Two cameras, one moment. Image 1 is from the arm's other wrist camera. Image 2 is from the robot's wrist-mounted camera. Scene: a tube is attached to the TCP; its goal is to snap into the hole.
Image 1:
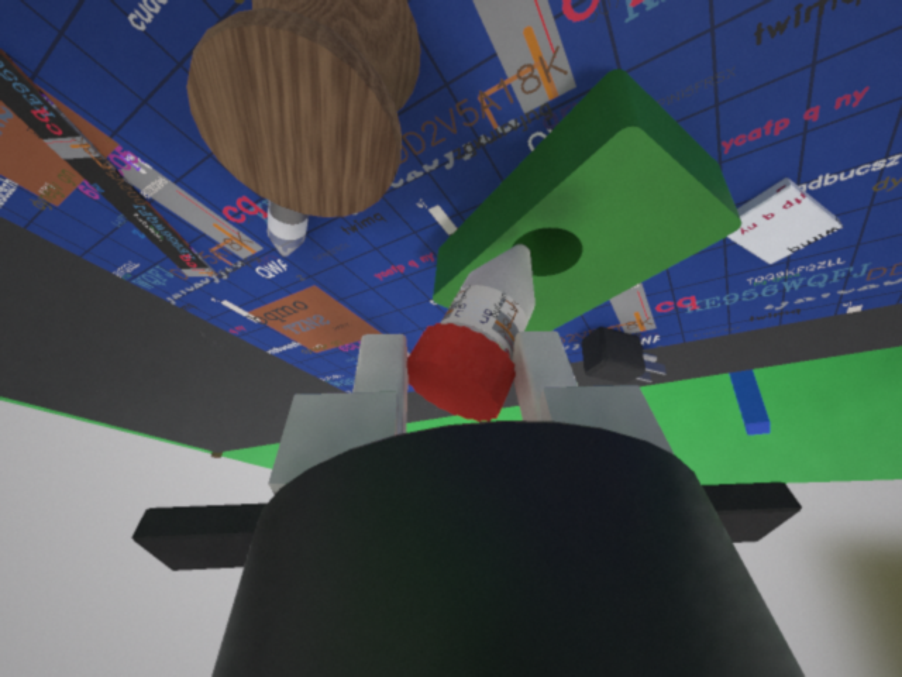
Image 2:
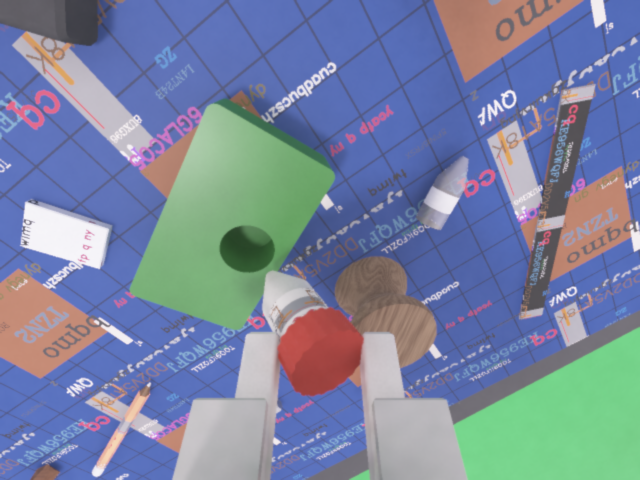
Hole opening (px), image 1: (545, 253)
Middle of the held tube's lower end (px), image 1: (521, 251)
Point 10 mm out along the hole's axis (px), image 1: (546, 273)
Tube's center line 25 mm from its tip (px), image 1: (495, 302)
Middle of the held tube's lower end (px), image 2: (271, 275)
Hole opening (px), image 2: (247, 249)
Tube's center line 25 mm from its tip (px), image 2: (291, 305)
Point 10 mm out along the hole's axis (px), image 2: (245, 260)
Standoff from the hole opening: 9.4 mm
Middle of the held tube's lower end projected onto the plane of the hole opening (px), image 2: (271, 265)
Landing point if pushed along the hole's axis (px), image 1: (521, 231)

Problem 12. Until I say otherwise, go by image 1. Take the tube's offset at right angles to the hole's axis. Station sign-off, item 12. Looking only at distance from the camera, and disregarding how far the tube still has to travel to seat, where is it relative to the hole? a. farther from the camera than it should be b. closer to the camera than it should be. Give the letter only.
b

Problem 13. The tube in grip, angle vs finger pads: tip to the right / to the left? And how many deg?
28° right

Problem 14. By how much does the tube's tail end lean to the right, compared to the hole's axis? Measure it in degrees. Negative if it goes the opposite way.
-20

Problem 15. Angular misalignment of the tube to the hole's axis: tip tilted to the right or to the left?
Right

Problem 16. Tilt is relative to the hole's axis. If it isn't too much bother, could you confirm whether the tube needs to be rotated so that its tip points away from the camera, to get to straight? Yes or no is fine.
No

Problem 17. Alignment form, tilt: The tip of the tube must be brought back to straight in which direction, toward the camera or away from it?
The tip must be brought back 7° toward the camera.

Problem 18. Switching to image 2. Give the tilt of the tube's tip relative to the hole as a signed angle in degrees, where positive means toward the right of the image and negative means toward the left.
-21°

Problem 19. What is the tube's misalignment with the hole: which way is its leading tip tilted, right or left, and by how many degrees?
Left, 21 degrees
